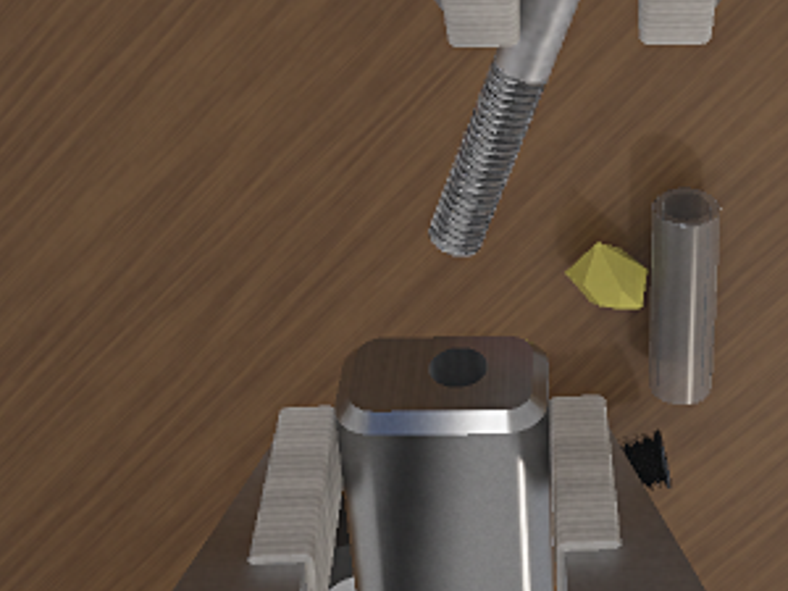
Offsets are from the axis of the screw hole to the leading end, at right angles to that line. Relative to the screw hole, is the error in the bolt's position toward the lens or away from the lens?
Toward the lens
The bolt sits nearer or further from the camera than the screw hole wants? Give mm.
Nearer, 12.0 mm.
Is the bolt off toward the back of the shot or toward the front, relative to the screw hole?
Toward the front
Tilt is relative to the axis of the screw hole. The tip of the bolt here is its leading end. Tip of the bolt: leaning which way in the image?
Left
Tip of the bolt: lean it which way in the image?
Right
